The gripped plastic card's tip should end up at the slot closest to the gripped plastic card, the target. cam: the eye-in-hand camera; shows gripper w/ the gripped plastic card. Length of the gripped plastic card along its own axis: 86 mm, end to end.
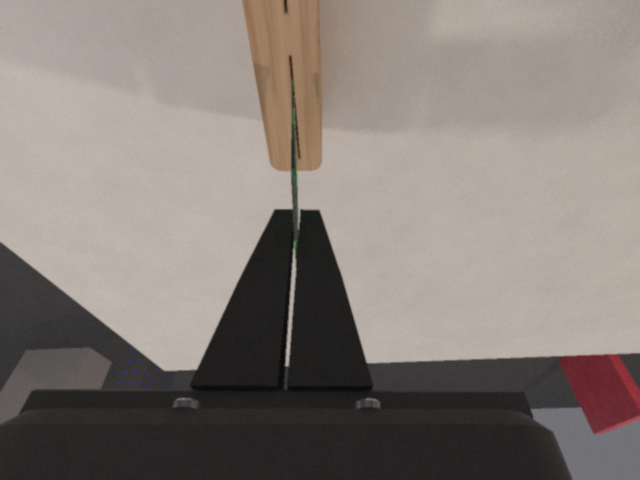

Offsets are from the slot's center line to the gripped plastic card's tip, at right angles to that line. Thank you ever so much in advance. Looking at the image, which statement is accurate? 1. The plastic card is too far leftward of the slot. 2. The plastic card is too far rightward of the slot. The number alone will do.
2
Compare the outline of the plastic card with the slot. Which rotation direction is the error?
Clockwise
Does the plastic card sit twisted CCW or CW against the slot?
It sits twisted 3° CW.
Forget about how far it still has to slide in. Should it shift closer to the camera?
Yes
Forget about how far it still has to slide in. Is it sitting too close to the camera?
No
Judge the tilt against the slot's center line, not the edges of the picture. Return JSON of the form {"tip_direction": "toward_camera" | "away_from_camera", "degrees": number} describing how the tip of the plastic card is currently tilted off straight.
{"tip_direction": "away_from_camera", "degrees": 8}
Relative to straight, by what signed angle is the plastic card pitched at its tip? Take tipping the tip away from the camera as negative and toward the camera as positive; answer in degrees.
-8°
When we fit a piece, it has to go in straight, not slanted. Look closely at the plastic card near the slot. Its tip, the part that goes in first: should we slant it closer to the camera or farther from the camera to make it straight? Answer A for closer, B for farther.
A
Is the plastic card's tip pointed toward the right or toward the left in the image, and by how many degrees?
Toward the left, 3°
